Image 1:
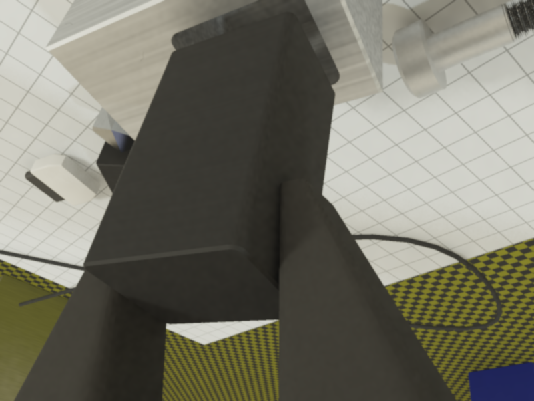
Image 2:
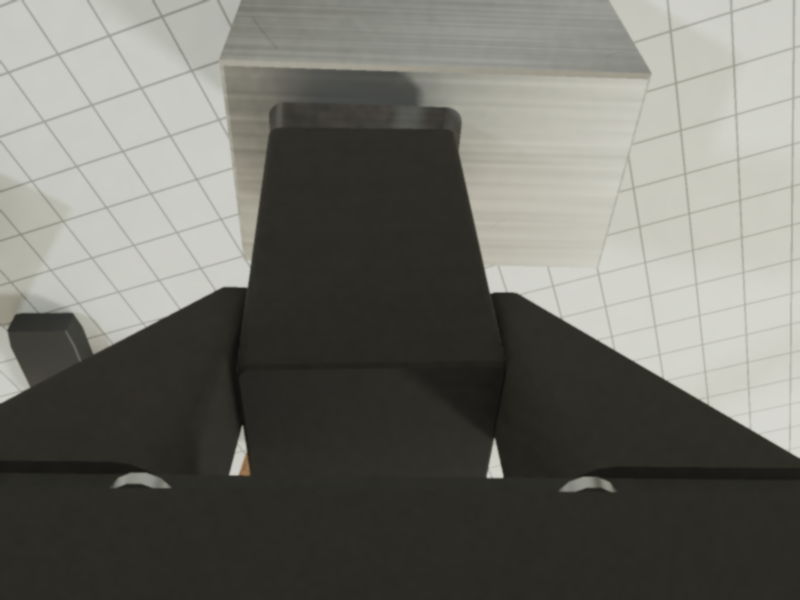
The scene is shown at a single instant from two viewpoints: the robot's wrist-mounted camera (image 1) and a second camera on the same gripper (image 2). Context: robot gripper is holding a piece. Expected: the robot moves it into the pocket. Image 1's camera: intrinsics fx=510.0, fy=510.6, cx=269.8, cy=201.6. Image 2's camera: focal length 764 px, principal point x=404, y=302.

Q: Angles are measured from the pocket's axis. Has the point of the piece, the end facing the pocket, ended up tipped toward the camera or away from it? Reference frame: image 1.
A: Toward the camera
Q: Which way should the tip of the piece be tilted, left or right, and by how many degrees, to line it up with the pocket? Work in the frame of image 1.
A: Left, 2 degrees
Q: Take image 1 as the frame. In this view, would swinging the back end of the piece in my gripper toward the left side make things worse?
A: Yes
